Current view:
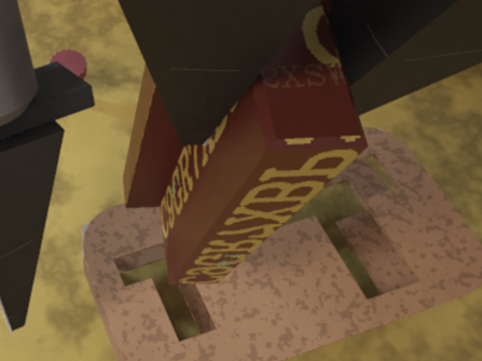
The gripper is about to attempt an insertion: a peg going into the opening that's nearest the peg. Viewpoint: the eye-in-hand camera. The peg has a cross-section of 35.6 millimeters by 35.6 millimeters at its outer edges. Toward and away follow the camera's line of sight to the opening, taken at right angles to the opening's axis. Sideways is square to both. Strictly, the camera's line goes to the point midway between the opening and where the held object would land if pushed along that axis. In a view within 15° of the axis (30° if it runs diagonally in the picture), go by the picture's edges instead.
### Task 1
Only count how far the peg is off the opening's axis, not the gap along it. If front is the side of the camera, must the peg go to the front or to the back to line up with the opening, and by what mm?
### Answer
To the front, 5.0 mm.

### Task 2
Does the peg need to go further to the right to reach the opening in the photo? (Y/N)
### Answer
Y

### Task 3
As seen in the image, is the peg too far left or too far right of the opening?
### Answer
Too far left

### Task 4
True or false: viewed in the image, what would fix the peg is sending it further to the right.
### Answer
True

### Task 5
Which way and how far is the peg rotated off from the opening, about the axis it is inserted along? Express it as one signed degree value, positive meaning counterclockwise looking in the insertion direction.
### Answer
-17°

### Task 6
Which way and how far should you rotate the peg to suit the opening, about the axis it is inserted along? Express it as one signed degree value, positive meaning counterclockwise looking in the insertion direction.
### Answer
+17°

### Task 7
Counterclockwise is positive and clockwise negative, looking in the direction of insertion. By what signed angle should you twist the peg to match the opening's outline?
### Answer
+17°

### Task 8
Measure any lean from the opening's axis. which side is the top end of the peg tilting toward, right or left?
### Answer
right

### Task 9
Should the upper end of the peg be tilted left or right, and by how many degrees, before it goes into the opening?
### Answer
Left, 2 degrees

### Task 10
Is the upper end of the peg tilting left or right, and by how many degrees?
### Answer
Right, 2 degrees
